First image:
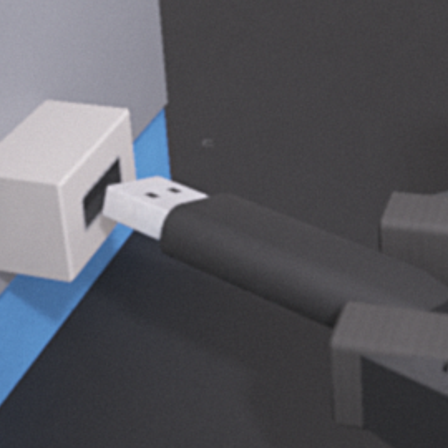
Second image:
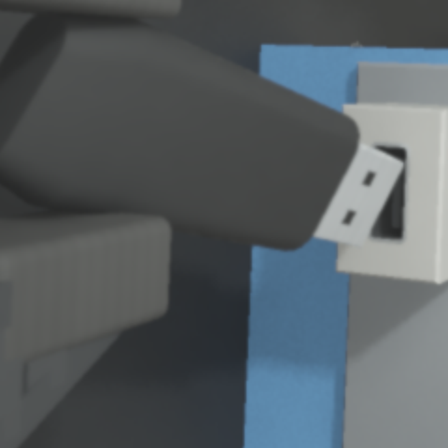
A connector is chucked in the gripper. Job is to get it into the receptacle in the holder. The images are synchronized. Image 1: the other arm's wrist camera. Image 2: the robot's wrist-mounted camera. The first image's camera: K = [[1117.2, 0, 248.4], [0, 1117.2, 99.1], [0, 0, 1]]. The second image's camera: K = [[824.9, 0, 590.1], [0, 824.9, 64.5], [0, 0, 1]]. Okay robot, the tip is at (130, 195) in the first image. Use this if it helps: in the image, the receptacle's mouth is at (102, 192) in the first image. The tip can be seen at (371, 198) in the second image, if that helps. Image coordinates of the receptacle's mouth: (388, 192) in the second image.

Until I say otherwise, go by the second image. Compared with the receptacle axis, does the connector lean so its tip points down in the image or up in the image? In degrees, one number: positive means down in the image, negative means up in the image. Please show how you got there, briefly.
Tip at (371, 198)
50 mm back along its center line: (12, 86)
If it were straight, that would be at (4, 285)
The difference has a component of 195.2 px up in the image
At about 13.16 px/mm, that's 195.2 / 13.16 = 14.8 mm
Its back end leans asin(14.8 / 50) = 17° that way, so its tip points down in the image
=> 17
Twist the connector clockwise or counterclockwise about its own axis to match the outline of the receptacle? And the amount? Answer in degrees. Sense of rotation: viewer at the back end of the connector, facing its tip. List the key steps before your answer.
Across its tip, its midline runs from (349, 240) to (392, 157)
Matched to the receptacle, that would run from (361, 244) to (380, 154)
So it's rolled about 19° clockwise
=> 19 degrees counterclockwise
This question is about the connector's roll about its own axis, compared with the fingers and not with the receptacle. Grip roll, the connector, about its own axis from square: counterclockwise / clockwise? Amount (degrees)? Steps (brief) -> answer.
Across its tip, its midline runs from (349, 240) to (392, 157)
Square in the fingers, that would run from (361, 244) to (380, 154)
So it's rolled about 19° clockwise
=> 19 degrees clockwise
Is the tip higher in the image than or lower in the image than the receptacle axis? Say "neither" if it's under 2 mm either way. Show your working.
Tip at (371, 198), receptacle at (388, 192)
Gap along the axis ≈ 4.3 mm
Pushed straight in, it lands at (388, 194)
Its miss has a component of 2.1 px down in the image
Scale that way ≈ 7.35 px/mm
Offset = 2.1 / 7.35 = 0.3 mm
=> neither
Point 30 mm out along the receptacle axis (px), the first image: (298, 219)
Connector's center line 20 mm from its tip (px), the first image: (241, 241)
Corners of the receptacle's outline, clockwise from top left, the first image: (118, 156), (121, 186), (85, 230), (81, 199)
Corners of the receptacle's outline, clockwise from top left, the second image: (373, 145), (407, 147), (403, 240), (369, 237)
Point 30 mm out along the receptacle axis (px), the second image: (235, 228)
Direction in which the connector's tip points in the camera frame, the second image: [0.32, 0.32, 0.89]
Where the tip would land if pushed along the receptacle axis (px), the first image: (103, 191)
